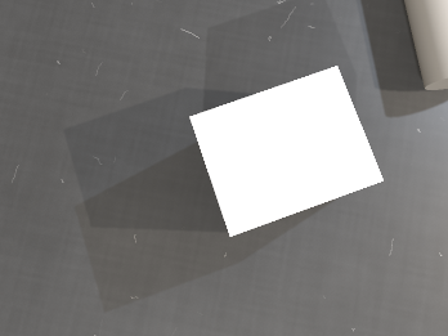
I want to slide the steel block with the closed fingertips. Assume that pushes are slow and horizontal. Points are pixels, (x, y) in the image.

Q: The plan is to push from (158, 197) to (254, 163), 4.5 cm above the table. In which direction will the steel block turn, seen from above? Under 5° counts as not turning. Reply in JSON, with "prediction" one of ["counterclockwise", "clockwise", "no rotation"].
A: {"prediction": "no rotation"}
